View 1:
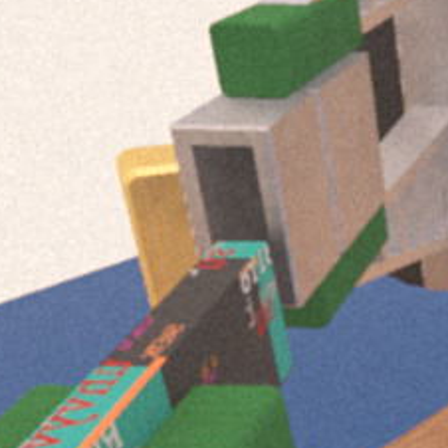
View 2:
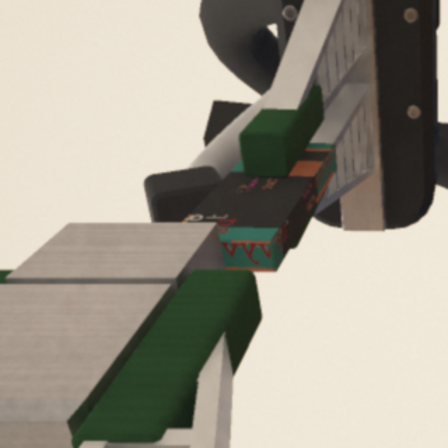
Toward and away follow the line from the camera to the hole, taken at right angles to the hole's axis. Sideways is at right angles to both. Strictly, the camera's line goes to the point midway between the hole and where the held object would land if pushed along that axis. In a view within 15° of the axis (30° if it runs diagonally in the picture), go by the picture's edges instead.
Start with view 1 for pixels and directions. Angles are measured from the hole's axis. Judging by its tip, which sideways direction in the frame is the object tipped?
Left
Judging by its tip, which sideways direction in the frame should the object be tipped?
Right
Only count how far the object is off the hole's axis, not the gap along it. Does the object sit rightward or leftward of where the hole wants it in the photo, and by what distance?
Rightward, 9.4 mm
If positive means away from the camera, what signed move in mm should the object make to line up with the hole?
-6.2 mm
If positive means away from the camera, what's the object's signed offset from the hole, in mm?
+6.2 mm
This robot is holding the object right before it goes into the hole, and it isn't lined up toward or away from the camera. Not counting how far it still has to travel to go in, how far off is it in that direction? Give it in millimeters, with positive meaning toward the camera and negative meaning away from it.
-6.2 mm
